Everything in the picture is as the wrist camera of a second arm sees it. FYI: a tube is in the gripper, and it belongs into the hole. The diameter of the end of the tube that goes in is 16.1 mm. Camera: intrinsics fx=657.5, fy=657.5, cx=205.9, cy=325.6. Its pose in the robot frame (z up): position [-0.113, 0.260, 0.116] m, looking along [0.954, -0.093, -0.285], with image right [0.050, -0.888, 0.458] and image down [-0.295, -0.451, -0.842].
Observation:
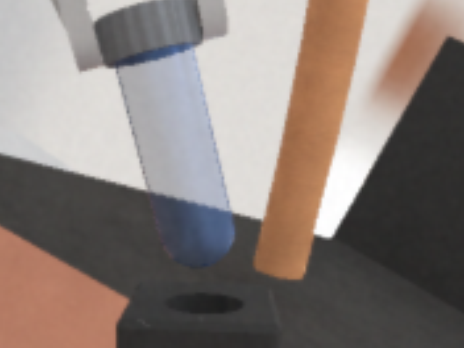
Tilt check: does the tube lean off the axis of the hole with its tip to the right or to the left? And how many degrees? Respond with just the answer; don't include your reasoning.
15° right

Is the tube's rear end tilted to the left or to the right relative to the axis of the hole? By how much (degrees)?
15° left

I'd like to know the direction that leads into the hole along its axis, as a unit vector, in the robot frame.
[0.00, -0.44, -0.90]

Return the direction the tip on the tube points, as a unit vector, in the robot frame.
[0.01, -0.65, -0.76]

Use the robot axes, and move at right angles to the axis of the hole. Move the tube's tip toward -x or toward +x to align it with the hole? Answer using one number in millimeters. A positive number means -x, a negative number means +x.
-0.3
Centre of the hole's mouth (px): (204, 303)
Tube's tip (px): (205, 265)
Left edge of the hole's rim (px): (164, 302)
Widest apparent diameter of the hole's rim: 79 px
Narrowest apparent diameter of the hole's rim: 21 px
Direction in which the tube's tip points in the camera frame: [0.23, 0.93, 0.29]
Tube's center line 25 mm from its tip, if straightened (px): (208, 145)
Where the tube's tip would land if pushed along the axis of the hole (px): (204, 303)
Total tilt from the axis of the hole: 15°
